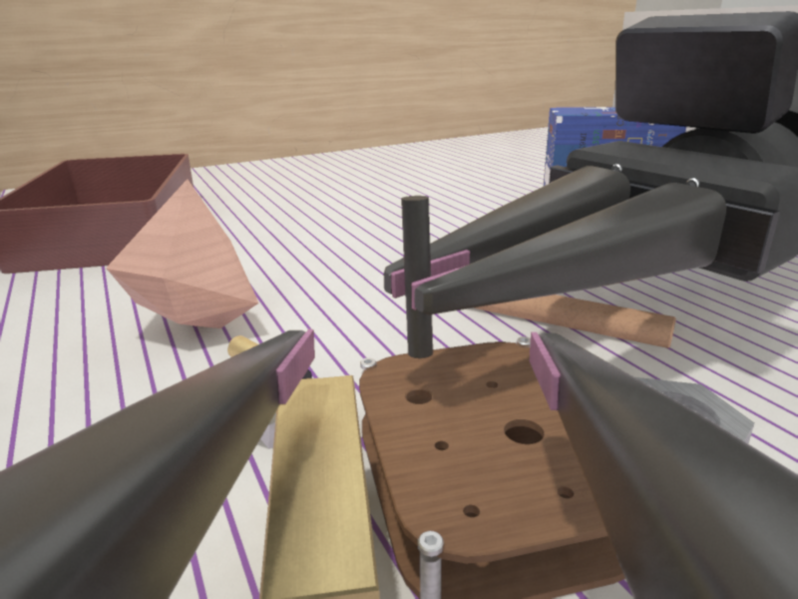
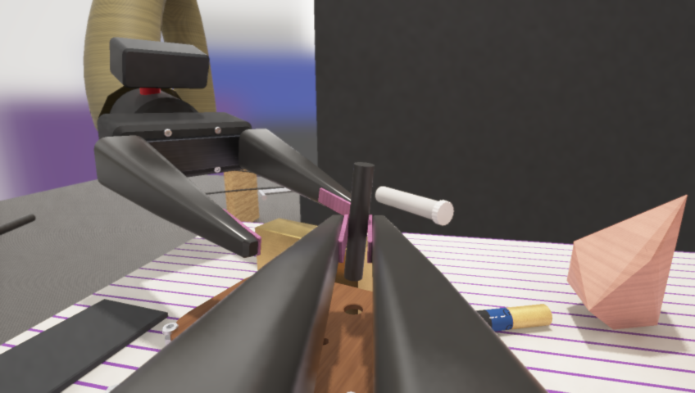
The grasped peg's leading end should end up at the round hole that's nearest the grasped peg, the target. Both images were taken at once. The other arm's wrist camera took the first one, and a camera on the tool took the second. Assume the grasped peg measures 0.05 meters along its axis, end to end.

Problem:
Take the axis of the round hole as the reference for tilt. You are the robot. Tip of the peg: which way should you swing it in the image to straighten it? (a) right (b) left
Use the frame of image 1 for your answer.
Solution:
b

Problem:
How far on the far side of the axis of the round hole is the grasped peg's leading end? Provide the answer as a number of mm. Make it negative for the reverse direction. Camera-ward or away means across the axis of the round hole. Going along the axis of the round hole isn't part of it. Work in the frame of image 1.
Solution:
+0.5

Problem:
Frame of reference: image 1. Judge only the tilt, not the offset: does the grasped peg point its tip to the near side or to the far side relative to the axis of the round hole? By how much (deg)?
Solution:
near side, 6°

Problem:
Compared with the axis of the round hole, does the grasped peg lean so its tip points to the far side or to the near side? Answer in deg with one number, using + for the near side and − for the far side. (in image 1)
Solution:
+6

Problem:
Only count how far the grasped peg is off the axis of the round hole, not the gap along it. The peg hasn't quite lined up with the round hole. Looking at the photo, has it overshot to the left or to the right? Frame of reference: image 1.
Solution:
It has overshot to the right.
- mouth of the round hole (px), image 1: (418, 395)
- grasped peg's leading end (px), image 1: (420, 353)
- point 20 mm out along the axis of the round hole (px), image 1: (418, 343)
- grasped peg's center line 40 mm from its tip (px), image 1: (416, 231)
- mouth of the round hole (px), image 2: (353, 308)
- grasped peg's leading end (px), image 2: (353, 276)
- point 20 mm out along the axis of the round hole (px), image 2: (353, 267)
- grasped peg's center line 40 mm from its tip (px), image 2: (361, 188)
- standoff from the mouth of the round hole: 16.2 mm
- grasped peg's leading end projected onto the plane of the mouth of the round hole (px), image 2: (353, 309)
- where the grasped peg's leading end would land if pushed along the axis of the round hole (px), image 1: (420, 395)

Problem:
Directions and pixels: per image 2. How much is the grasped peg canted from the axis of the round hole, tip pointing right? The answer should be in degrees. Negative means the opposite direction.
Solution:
-5

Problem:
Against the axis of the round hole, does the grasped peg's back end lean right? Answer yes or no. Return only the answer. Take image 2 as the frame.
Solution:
yes

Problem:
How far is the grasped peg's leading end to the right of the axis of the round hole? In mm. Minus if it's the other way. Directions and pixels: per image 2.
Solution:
0.0
